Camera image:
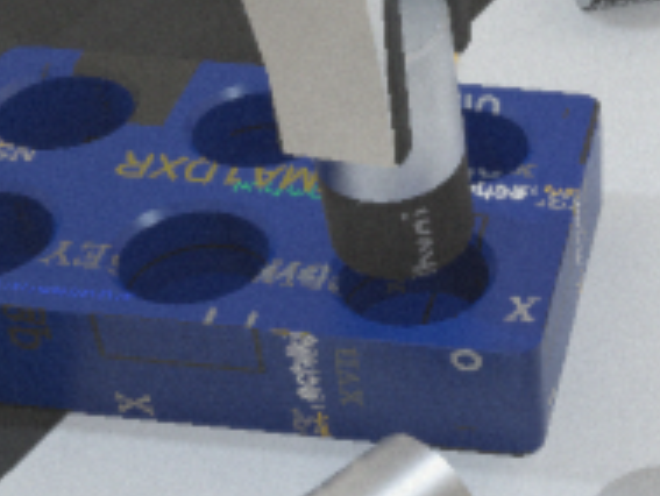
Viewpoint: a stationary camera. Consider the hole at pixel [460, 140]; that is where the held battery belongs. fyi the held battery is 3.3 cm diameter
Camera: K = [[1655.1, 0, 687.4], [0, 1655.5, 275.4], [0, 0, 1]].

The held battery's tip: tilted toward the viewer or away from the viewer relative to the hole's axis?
Away
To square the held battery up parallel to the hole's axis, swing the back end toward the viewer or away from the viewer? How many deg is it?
8 degrees away
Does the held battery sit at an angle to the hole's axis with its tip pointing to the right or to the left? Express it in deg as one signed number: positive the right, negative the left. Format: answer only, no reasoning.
3
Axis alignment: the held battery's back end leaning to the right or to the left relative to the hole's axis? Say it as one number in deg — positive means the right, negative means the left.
-3
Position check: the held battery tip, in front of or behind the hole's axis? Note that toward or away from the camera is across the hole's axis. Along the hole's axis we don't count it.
In front
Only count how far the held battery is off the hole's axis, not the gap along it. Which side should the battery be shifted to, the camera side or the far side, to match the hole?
The far side, 37.3 mm.
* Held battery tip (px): (402, 226)
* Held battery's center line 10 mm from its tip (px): (397, 195)
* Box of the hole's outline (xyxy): [391, 102, 528, 181]
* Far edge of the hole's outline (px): (456, 102)
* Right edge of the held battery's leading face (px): (474, 218)
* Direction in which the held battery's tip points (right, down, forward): [-0.01, 0.66, 0.75]
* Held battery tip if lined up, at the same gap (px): (459, 128)
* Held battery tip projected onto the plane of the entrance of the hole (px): (403, 238)
